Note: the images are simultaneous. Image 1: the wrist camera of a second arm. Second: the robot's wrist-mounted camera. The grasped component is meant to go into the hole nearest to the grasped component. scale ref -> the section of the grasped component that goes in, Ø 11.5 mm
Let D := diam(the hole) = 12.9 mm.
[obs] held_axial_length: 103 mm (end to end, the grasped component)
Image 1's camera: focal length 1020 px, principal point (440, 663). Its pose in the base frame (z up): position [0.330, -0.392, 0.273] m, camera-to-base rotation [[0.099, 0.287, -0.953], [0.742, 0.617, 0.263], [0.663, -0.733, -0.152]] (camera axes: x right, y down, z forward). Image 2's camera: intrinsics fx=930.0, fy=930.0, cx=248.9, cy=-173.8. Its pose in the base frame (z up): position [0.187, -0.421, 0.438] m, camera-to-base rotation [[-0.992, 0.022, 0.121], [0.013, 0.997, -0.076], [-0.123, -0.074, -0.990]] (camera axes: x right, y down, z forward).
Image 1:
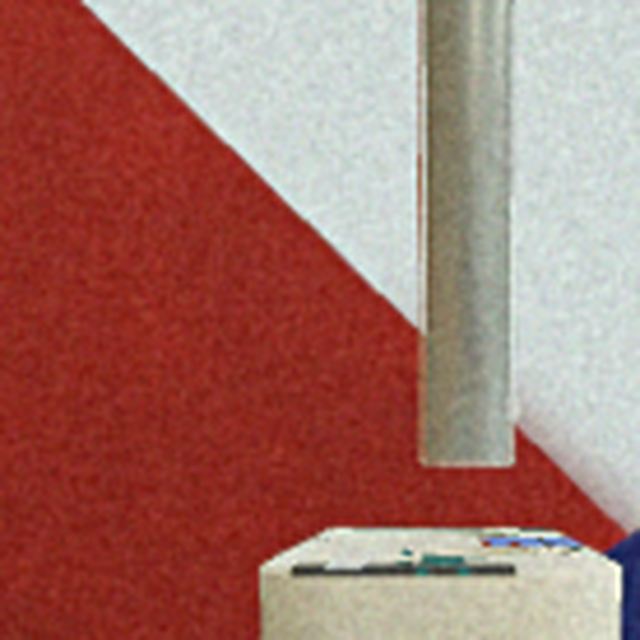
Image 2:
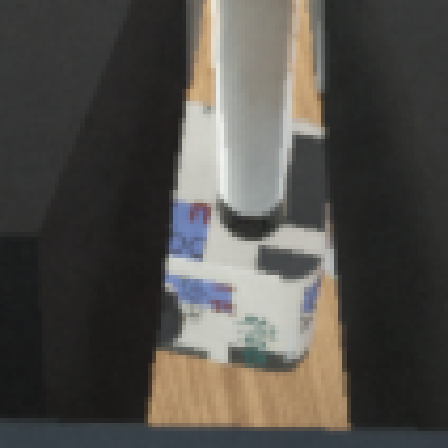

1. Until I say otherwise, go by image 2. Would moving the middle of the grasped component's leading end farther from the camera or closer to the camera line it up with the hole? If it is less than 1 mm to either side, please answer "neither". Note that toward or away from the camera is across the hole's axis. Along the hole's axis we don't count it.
neither
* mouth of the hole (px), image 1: (467, 533)
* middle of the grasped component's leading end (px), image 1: (467, 467)
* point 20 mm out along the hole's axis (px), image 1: (467, 361)
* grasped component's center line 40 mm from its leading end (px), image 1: (469, 102)
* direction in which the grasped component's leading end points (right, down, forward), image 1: [0.00, 0.98, 0.18]
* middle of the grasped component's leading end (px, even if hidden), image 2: (252, 185)
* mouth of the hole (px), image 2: (251, 204)
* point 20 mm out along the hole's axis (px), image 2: (252, 153)
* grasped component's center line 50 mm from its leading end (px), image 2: (255, 24)
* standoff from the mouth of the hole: 7.9 mm
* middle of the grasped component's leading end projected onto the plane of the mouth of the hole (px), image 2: (251, 204)
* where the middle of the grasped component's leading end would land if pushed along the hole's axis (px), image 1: (467, 533)
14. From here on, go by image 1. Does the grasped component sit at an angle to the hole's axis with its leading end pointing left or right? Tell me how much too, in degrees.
0°
